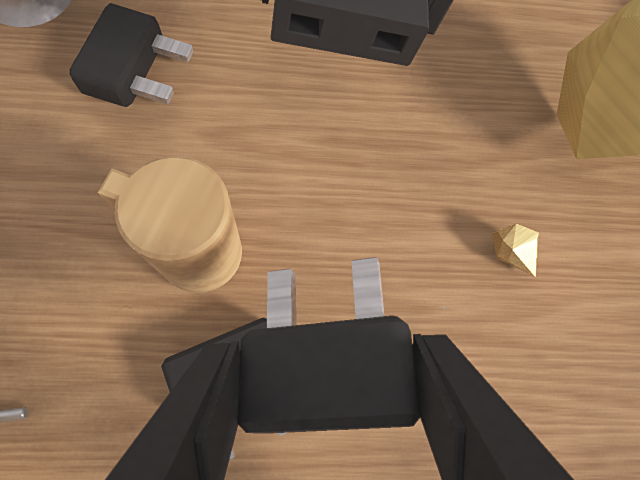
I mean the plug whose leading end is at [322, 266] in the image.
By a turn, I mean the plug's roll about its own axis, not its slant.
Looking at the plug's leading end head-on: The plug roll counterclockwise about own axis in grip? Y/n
no
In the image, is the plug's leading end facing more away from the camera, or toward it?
away
